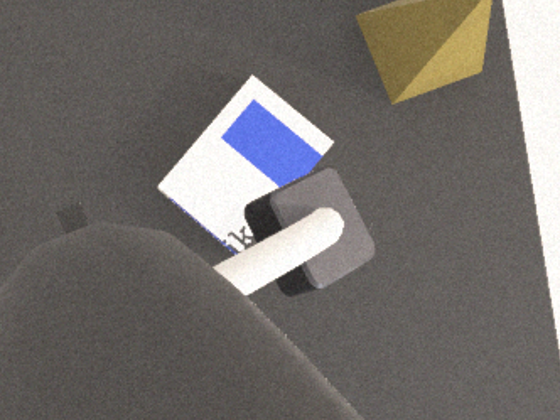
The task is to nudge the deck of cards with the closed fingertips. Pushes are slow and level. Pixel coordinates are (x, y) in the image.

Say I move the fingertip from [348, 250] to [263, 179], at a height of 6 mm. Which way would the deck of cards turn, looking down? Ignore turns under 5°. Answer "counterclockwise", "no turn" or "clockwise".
no turn
